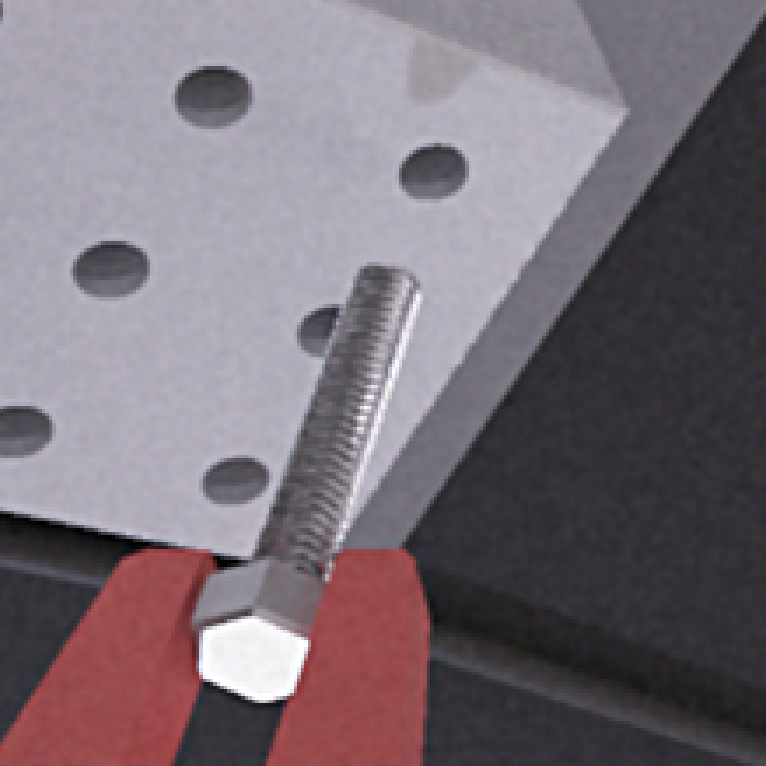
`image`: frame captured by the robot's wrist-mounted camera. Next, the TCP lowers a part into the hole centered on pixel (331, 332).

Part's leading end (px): (387, 284)
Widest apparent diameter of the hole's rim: 71 px
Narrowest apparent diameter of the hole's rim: 52 px
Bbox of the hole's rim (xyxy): [296, 305, 366, 358]
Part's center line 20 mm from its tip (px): (318, 482)
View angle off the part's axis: 44°
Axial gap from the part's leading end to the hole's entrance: 7.8 mm
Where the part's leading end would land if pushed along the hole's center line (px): (369, 222)
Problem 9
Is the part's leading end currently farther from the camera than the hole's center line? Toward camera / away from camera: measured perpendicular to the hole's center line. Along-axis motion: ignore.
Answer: No
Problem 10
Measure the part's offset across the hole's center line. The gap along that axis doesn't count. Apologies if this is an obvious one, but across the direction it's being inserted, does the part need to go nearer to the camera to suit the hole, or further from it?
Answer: further
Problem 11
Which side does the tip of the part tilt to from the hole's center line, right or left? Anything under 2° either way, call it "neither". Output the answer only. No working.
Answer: Right
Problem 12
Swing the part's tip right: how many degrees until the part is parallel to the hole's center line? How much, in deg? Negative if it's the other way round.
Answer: -23
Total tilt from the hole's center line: 23°
